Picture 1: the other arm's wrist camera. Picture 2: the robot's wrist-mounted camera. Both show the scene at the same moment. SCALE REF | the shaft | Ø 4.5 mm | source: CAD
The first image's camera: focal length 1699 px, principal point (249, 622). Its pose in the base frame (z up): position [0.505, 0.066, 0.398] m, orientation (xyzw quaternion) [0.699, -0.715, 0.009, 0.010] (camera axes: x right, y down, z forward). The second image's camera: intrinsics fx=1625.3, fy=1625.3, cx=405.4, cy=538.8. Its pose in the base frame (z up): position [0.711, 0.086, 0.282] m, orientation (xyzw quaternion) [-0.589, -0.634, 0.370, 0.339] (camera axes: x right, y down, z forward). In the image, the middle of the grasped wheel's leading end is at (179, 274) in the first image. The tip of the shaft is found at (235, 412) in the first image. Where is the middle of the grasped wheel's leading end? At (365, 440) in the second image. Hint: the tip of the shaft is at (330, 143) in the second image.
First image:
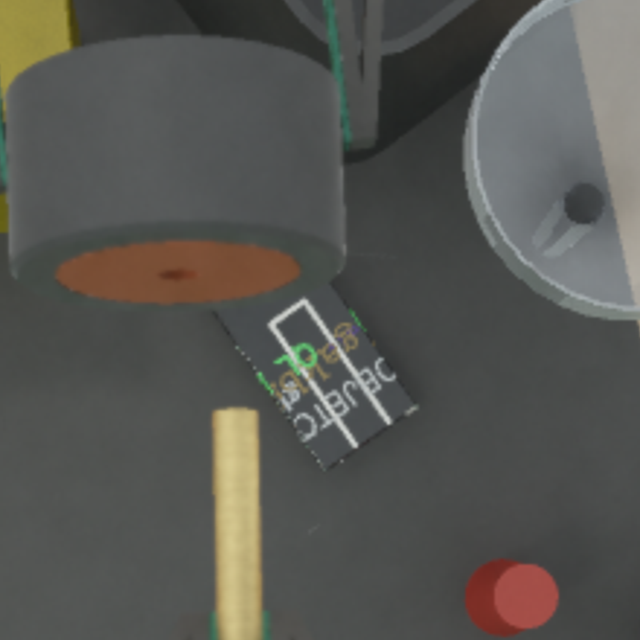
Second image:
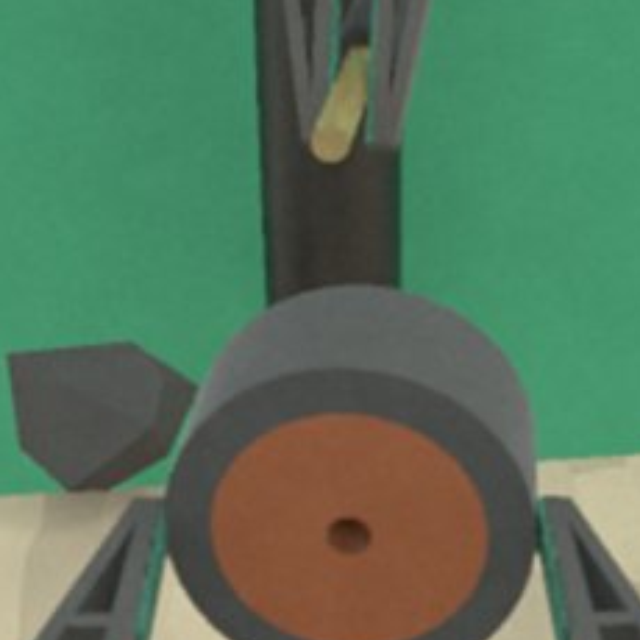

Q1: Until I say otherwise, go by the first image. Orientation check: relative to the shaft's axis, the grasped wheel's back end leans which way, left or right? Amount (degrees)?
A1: left, 0.7°
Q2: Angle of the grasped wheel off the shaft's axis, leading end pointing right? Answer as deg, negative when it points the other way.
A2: +0.7
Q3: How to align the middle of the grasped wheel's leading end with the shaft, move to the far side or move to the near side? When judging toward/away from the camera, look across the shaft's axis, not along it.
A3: near side
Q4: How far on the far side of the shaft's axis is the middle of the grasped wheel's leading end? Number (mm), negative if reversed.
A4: +28.4
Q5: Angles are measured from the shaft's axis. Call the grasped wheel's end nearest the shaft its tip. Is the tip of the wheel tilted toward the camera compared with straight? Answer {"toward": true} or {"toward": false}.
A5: {"toward": true}
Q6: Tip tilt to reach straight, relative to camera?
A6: 2.2° away from the camera.
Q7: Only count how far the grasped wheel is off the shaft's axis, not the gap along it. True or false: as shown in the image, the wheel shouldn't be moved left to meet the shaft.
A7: True
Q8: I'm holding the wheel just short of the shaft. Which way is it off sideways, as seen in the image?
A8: Left.
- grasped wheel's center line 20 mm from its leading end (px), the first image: (173, 105)
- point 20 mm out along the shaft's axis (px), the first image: (230, 211)
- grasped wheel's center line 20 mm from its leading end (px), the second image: (349, 533)
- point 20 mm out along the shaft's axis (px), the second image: (307, 198)
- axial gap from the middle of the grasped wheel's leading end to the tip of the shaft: 19.8 mm
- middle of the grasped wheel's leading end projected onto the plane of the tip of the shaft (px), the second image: (381, 368)
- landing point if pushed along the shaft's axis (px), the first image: (182, 445)
